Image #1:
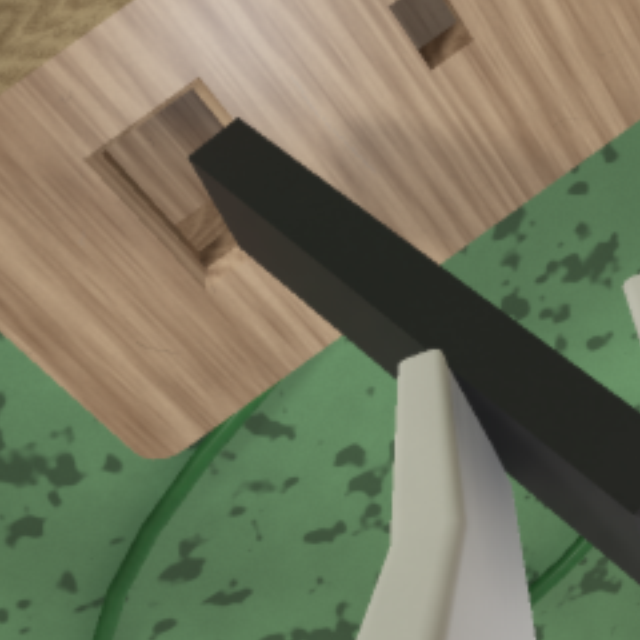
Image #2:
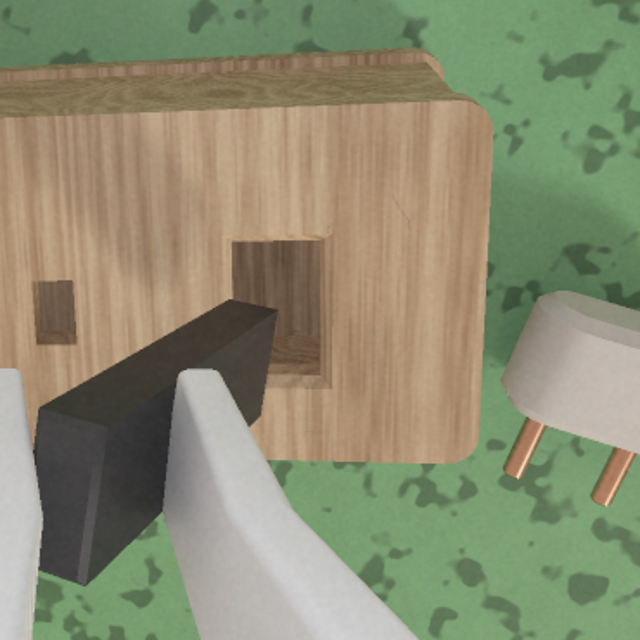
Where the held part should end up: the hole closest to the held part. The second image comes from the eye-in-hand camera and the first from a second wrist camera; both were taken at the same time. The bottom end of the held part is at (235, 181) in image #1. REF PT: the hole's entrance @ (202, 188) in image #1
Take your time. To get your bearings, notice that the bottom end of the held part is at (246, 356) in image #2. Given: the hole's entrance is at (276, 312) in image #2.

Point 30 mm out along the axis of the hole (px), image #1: (256, 308)
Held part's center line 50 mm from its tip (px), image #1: (484, 378)
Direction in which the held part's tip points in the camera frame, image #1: [-0.65, -0.42, 0.64]
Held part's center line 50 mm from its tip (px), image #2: (147, 431)
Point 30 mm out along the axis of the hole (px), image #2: (283, 386)
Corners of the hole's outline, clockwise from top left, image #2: (231, 244), (321, 243), (321, 379), (234, 378)
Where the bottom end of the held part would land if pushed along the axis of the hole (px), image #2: (245, 333)
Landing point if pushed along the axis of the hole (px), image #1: (218, 146)

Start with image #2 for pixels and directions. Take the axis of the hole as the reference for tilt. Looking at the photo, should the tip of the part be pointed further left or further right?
It should be pointed further left.

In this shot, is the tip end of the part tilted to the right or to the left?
It's tilted to the right.

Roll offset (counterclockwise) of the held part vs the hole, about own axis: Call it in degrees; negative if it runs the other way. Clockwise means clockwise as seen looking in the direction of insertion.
-8

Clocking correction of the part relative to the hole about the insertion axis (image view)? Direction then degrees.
CCW 8 deg

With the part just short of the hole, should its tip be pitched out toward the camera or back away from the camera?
Out toward the camera

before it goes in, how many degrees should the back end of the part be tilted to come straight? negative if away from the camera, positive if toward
-13°

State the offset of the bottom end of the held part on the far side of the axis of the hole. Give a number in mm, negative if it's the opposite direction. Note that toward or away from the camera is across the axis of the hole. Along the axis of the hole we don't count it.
+4

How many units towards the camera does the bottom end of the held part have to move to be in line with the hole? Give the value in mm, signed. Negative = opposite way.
+4

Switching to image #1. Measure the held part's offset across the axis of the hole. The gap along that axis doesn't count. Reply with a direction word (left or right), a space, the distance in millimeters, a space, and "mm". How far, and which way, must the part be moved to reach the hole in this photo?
left 4 mm

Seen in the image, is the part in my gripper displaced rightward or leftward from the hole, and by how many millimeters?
Rightward, 4 mm
